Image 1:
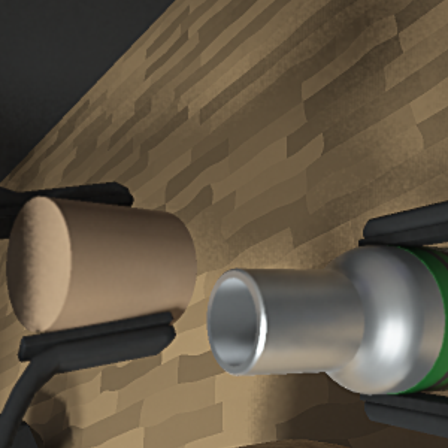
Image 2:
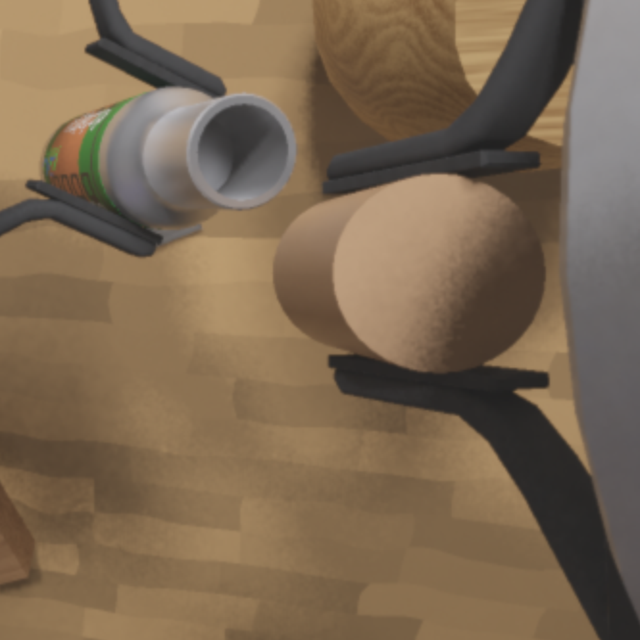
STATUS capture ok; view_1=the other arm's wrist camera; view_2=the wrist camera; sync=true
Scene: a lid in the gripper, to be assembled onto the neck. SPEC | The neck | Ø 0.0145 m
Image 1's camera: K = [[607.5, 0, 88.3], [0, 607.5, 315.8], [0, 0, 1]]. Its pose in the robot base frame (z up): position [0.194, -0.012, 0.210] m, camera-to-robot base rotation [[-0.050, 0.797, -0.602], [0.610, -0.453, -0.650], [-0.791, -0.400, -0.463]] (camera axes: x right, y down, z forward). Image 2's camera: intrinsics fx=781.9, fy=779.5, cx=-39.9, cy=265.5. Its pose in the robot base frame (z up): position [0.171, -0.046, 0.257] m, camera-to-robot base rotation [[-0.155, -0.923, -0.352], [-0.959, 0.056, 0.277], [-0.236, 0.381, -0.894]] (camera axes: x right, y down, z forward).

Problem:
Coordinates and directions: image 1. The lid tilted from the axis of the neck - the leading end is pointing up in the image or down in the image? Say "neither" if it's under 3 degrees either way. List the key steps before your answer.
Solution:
Leading end at (157, 270)
20 mm back along its center line: (50, 265)
If it were straight, that would be at (36, 269)
The difference has a component of 2.0 px up in the image
At about 6.73 px/mm, that's 2.0 / 6.73 = 0.3 mm
Its back end leans asin(0.3 / 20) = 1° that way, so its leading end points down in the image
=> neither

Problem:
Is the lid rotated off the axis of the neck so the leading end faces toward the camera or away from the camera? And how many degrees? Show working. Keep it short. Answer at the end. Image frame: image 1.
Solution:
If it were straight, the lid would be seen about 66° from end-on
It's seen about 50° from end-on
Its back end leans 66 - 50 = 16° toward the camera, so its leading end points away from the camera
=> Away, 16 degrees

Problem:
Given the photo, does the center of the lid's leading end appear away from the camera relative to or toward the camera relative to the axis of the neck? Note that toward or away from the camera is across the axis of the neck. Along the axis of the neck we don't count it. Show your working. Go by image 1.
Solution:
Image 1: leading end at (157, 270), neck at (232, 322)
Image 2: leading end at (352, 273), neck at (243, 152)
Let g be the gap along the axis, d the offset away from image 1's camera, and s the offset downward in image 1
s ≈ -7.6 mm
In image 1 it looks 11.7 mm out along the axis: 0.86 g + 0.52 d + 0.03 s = 11.7
In image 2 it looks 16.4 mm across the axis (down is positive): 0.53 d - 0.85 s = 16.4
Solving: g = 2.5 mm, d = 18.8 mm
=> Away
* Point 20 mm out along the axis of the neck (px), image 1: (91, 324)
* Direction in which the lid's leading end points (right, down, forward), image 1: [0.84, 0.00, 0.55]
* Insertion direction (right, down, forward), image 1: [0.95, -0.01, 0.31]
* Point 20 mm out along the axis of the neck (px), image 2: (339, 142)
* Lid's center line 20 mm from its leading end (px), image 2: (426, 273)
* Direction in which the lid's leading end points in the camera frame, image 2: [0.13, 0.01, 0.99]
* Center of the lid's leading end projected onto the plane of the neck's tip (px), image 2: (339, 271)
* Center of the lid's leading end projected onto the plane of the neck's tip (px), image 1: (171, 270)

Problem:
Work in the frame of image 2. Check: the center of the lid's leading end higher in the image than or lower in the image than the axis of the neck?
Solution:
Lower

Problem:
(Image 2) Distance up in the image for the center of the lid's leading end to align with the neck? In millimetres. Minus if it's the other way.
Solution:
14.4

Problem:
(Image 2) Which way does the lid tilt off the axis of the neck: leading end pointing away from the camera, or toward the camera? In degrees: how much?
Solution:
Away, 15 degrees

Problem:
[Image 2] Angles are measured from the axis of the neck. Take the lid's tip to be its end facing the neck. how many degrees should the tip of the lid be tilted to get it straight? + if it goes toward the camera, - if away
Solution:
+15°
